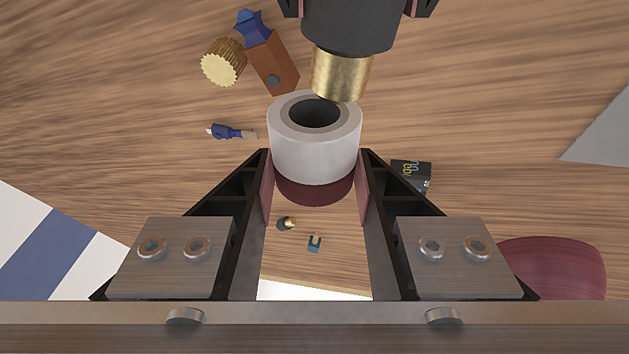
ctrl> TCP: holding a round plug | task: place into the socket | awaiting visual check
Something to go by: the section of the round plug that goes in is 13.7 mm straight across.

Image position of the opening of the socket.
[314, 112]
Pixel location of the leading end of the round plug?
[335, 94]
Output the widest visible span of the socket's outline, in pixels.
52 px
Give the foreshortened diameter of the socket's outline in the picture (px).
30 px
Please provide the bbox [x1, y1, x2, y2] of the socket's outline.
[288, 98, 340, 128]
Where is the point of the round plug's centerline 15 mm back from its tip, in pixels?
[347, 29]
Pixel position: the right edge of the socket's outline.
[340, 113]
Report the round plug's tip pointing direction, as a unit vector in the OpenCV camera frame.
[-0.12, 0.69, 0.72]
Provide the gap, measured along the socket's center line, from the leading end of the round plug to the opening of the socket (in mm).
7.3 mm
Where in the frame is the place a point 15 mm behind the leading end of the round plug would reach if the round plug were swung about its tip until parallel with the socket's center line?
[339, 28]
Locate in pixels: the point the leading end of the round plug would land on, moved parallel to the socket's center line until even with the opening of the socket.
[334, 118]
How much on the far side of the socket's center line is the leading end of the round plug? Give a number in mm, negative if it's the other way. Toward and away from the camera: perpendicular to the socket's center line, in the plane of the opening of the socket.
-2.7
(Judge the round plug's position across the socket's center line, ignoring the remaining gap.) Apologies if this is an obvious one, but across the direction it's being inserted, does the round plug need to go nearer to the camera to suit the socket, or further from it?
further
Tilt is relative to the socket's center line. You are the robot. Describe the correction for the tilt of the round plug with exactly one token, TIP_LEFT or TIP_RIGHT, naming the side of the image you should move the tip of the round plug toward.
TIP_RIGHT
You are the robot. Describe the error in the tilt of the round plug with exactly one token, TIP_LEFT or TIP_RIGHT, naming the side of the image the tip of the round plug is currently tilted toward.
TIP_LEFT
